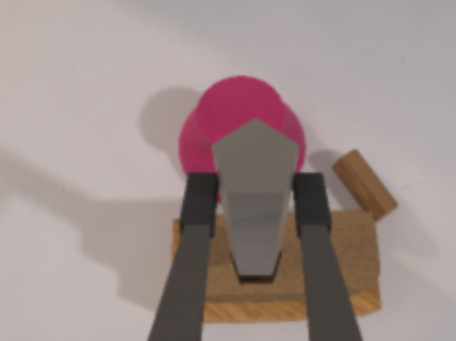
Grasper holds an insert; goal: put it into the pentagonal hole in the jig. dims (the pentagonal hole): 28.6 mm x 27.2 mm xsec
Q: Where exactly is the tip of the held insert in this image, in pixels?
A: (255, 253)
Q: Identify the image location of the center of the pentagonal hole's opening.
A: (256, 261)
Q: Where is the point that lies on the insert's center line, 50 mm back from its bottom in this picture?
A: (255, 219)
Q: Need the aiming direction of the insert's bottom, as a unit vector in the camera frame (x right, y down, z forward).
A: [0.00, 0.48, 0.88]
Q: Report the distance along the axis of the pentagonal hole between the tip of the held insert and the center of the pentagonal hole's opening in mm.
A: Can't tell exactly when looking along the axis: roughly 9 to 34 mm. A look from the side would help.
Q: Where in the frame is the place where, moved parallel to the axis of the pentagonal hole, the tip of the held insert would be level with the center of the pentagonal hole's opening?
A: (255, 261)
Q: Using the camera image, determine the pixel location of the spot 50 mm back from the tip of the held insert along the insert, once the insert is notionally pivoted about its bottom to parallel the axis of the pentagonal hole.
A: (256, 226)
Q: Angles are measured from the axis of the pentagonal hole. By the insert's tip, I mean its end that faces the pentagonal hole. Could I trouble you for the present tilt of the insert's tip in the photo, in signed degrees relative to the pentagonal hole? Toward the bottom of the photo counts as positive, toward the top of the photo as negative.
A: +3°
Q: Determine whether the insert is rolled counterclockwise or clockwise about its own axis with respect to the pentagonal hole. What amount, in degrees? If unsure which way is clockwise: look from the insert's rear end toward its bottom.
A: Clockwise, 2°
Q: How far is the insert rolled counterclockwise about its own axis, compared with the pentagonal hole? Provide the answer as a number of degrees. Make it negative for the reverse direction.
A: -2
